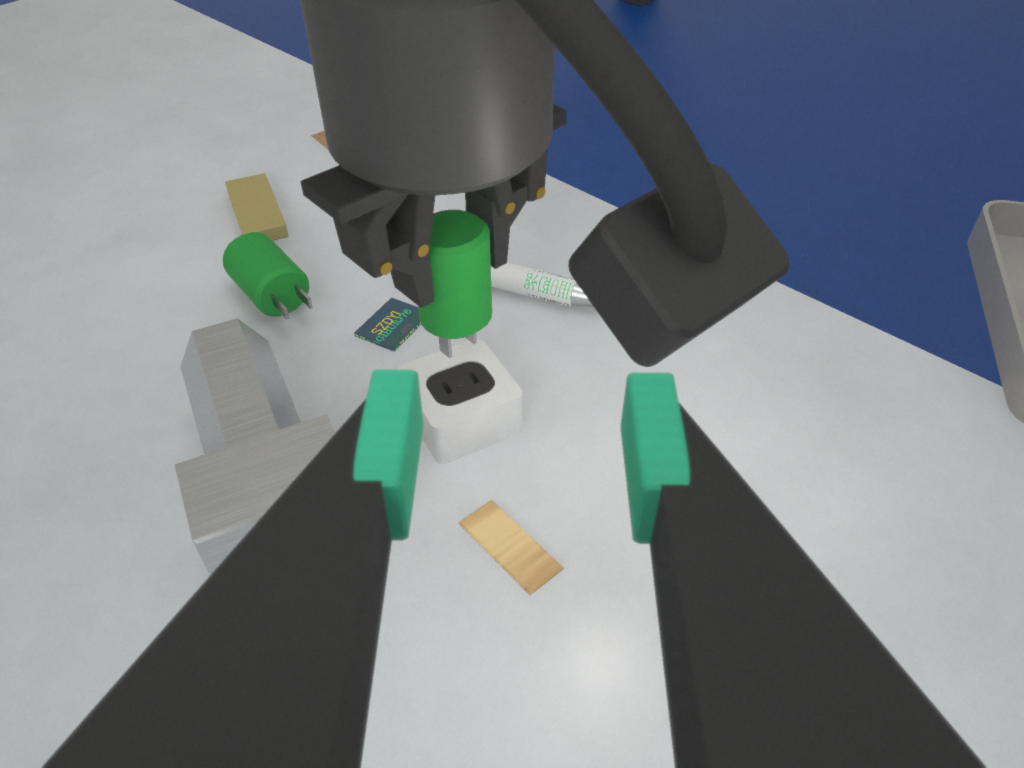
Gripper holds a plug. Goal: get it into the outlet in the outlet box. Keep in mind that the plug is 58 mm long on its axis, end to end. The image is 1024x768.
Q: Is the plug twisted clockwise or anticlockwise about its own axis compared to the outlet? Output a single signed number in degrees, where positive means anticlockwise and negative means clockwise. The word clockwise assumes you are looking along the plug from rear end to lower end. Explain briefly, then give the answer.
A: Across its lower end, its midline runs from (444,355) to (471,339)
Matched to the outlet, that would run from (442,353) to (474,341)
So it's rolled about 13° anticlockwise
=> 13

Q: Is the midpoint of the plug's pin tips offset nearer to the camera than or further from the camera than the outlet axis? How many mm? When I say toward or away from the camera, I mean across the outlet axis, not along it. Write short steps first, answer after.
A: Lower end at (458,347), outlet at (460,382)
Gap along the axis ≈ 17.5 mm
Pushed straight in, it lands at (460,378)
Its miss has a component of 4.4 px further from the camera
Scale that way ≈ 1.65 px/mm
Offset = 4.4 / 1.65 = 2.7 mm
=> further, 2.7 mm

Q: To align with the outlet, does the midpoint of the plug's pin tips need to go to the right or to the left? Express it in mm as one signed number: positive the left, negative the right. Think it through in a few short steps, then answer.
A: Lower end at (458,347), outlet at (460,382)
Gap along the axis ≈ 17.5 mm
Pushed straight in, it lands at (460,378)
Its miss has a component of 0.9 px to the right
Scale that way ≈ 2.37 px/mm
Offset = 0.9 / 2.37 = 0.4 mm
=> 0.4

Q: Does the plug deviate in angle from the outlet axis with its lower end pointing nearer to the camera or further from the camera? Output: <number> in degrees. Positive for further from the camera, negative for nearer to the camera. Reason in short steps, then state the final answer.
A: Lower end at (458,347)
50 mm back along its center line: (450,245)
If it were straight, that would be at (450,245)
The difference has a component of 0.0 px nearer to the camera
At about 1.58 px/mm, that's 0.0 / 1.58 = 0.0 mm
Its rear end leans asin(0.0 / 50) = 0° that way
=> 0

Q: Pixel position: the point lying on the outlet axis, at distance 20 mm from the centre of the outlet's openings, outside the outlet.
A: (457,347)

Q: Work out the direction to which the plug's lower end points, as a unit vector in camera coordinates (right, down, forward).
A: [0.01, 0.71, 0.70]

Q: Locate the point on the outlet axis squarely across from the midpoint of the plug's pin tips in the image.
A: (457,351)
